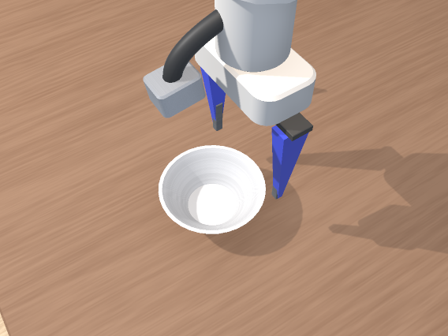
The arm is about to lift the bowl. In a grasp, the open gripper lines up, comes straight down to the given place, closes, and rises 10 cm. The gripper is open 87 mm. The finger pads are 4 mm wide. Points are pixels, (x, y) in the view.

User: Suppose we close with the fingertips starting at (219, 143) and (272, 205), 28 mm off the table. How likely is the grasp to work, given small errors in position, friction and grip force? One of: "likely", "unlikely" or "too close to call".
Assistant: too close to call
